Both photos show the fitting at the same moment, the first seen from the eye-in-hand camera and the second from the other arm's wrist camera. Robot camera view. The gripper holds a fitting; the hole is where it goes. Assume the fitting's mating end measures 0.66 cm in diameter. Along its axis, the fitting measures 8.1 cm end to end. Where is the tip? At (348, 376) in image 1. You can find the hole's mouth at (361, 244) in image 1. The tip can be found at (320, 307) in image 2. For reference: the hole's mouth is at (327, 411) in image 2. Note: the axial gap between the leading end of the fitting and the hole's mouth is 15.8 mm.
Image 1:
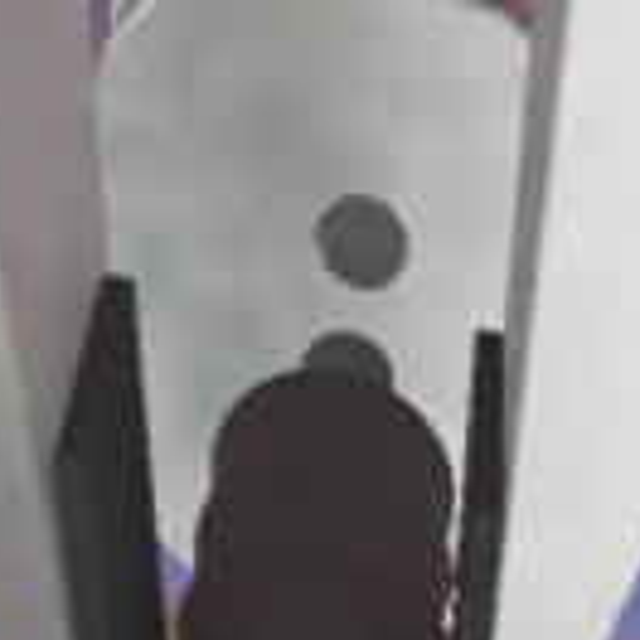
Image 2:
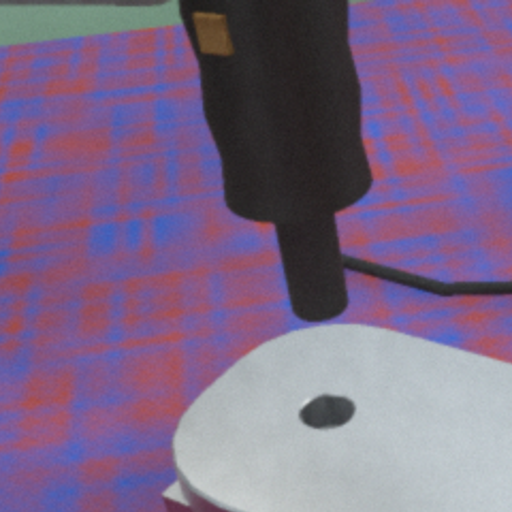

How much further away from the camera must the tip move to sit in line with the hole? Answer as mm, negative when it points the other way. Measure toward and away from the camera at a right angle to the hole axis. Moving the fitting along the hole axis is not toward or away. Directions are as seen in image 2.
1

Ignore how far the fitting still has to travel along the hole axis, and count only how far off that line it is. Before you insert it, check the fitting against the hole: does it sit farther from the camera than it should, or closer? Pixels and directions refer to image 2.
Closer

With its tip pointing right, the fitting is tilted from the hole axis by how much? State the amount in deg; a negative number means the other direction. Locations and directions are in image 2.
2

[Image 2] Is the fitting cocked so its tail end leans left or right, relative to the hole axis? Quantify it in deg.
2° left

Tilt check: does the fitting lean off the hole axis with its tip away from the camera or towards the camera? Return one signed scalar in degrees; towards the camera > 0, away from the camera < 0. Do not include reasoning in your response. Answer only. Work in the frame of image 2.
1
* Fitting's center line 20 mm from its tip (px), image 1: (329, 535)
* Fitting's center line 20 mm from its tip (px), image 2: (289, 135)
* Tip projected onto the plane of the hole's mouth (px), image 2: (335, 414)
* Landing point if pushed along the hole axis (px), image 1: (359, 263)

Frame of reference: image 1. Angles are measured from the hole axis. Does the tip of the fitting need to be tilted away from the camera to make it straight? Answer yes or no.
no

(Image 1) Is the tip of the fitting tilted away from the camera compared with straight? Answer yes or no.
yes
